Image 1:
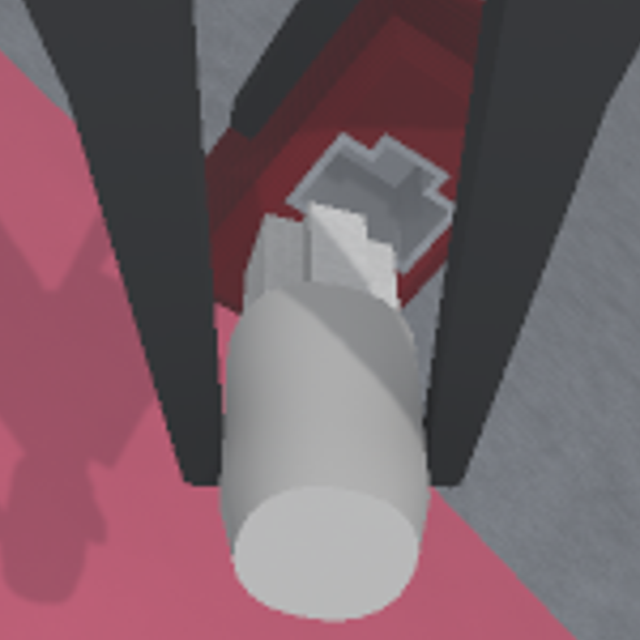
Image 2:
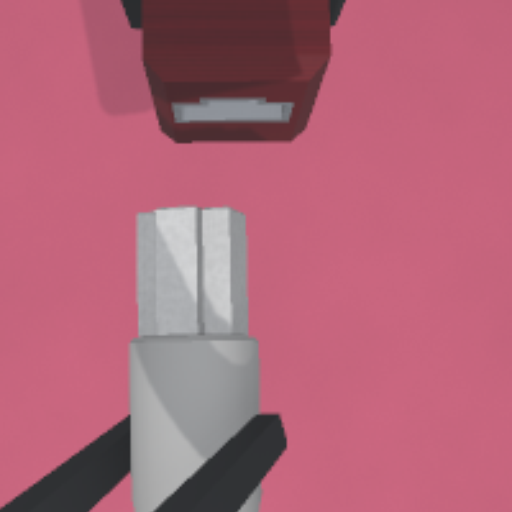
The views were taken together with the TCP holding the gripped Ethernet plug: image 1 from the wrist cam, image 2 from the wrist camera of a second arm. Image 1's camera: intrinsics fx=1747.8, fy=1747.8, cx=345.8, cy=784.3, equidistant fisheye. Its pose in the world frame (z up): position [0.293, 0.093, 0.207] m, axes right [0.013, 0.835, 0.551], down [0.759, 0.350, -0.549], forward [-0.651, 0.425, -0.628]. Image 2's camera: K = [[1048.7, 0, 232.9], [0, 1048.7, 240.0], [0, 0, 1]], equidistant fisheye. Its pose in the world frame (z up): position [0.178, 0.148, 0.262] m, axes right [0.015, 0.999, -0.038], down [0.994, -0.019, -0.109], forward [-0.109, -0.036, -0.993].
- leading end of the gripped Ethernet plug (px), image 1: [318, 258]
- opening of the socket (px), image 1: [374, 204]
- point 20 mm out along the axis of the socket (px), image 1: [381, 320]
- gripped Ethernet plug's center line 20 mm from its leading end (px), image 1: [321, 390]
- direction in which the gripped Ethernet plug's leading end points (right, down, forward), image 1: [-0.02, -0.75, 0.66]
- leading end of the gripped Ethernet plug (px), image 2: [191, 212]
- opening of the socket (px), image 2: [232, 112]
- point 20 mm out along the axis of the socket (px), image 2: [234, 278]
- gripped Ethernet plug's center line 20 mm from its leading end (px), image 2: [194, 379]
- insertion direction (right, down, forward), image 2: [-0.01, -0.99, 0.12]
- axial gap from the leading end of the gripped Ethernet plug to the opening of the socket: 12 mm
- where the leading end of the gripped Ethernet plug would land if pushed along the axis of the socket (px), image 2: [191, 117]
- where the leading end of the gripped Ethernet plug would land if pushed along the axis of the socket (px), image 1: [317, 193]
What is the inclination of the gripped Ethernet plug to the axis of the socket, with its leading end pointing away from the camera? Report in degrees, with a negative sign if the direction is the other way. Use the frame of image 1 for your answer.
0
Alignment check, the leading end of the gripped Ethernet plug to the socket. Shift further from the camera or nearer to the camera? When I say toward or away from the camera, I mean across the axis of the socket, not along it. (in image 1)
further
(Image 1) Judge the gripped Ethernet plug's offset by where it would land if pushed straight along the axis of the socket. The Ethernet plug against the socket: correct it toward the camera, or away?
away
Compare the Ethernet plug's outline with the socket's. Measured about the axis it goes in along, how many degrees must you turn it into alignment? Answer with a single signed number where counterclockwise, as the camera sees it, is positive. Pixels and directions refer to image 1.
-18 degrees
